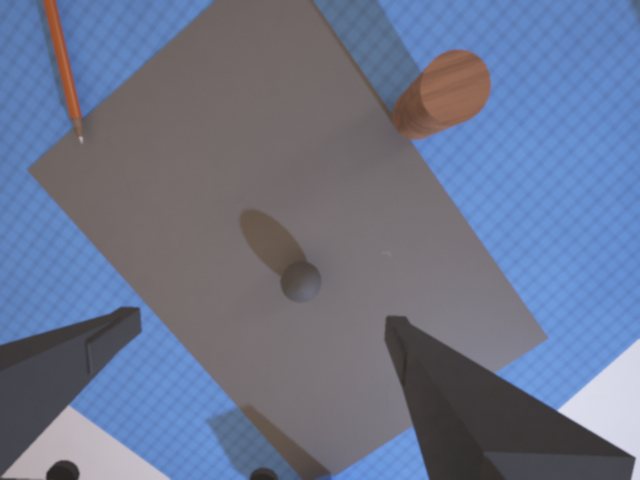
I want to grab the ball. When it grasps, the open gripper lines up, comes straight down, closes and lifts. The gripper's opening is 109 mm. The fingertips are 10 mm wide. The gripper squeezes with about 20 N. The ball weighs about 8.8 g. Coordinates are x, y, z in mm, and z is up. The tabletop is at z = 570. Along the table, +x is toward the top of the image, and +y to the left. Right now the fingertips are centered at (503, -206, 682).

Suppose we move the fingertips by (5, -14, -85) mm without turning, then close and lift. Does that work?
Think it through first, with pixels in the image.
Open fingertips: (225, 263) and (383, 268)
Their height above the table: 27 mm
Way in: clear.
Between the pads: nothing. They close 1 mm to the side of it.
Answer: No.

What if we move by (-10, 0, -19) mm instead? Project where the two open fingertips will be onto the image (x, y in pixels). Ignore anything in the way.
(163, 323) and (377, 331)

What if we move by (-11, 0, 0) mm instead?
(144, 343) and (383, 352)

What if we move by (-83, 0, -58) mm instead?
(199, 403) and (365, 409)
